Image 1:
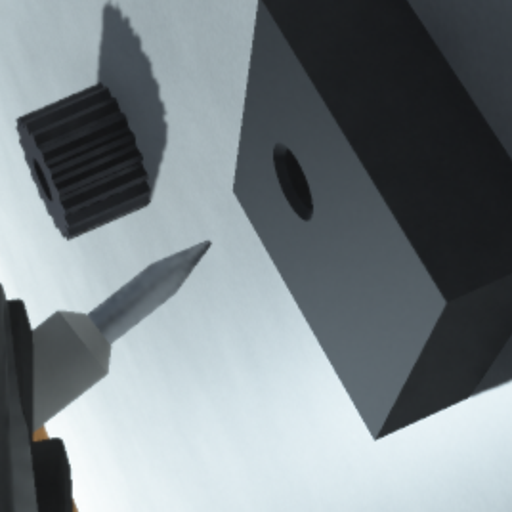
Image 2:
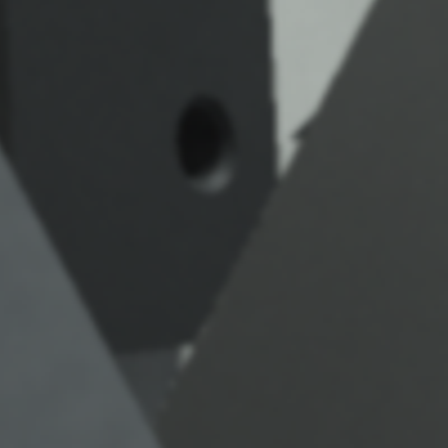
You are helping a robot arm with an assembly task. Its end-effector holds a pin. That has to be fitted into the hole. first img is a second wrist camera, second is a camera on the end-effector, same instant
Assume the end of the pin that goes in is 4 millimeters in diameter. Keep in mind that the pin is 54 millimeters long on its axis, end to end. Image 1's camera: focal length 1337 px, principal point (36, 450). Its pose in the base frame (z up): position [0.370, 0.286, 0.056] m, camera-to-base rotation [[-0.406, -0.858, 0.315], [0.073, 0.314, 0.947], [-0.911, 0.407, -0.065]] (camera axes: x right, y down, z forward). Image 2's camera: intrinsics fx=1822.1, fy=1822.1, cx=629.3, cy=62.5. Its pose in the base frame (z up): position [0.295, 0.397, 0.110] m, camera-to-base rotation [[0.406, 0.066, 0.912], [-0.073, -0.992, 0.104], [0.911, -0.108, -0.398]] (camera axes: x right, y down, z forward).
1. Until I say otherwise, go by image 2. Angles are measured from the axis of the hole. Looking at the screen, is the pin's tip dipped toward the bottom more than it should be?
Yes
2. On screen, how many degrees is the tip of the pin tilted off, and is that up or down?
13°, down
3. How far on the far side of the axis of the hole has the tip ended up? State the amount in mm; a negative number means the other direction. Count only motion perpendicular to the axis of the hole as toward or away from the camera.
-2.7
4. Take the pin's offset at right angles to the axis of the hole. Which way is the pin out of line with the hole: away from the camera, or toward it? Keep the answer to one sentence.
It is out of line toward the camera.
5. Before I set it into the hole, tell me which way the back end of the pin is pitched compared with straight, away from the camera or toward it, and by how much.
Toward the camera by 10°
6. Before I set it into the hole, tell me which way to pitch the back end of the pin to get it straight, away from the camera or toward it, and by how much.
Away from the camera by 10°
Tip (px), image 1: (210, 241)
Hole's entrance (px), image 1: (292, 182)
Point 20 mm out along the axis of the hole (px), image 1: (116, 259)
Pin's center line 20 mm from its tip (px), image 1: (55, 364)
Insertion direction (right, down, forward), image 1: [0.91, -0.41, 0.07]
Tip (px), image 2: (292, 138)
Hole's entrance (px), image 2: (206, 143)
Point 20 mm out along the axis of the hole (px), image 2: (403, 121)
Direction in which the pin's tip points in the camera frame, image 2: [-0.78, 0.33, 0.53]
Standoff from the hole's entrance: 10.8 mm
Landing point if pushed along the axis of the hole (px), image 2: (188, 149)
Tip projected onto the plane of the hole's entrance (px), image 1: (305, 199)
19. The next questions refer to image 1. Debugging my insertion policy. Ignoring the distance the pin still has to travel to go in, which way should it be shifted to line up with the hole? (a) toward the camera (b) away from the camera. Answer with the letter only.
b
